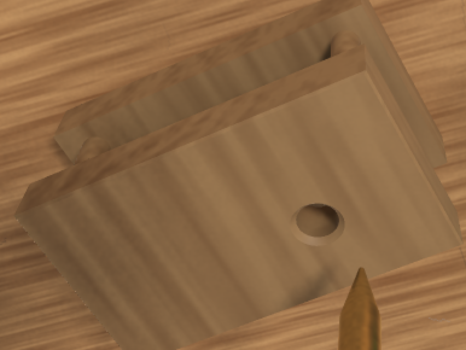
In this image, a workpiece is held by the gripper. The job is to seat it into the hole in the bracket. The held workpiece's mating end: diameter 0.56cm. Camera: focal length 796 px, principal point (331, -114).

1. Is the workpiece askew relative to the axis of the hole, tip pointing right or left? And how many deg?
Right, 3°

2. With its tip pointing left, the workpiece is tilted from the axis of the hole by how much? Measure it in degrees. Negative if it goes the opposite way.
-3
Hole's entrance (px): (317, 224)
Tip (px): (361, 269)
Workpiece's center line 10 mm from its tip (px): (360, 329)
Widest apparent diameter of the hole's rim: 43 px
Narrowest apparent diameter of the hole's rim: 34 px
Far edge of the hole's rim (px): (317, 241)
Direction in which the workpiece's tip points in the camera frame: [0.05, -0.33, 0.94]
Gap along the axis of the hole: 9 mm
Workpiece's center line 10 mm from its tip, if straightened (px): (364, 331)
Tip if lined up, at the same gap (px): (316, 273)
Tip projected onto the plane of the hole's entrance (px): (359, 221)
